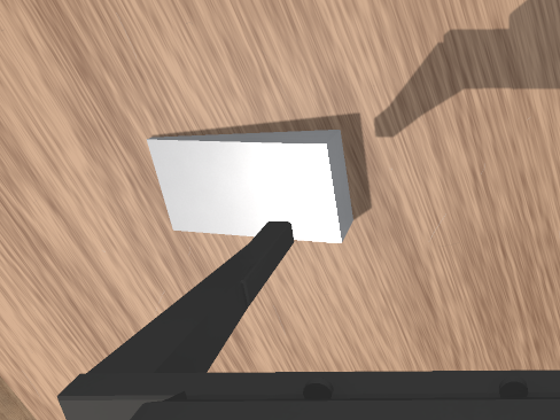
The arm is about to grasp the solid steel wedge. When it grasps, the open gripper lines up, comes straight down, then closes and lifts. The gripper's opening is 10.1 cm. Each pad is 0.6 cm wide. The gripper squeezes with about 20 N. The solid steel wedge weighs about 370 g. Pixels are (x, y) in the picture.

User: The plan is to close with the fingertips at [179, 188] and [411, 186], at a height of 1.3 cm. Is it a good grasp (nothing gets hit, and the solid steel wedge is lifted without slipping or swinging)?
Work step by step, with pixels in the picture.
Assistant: Way in: clear.
The fingers overlap it by 0.8 cm from their tips.
They meet a corner or a slope.
That's too steep for friction to hold.
Answer: No
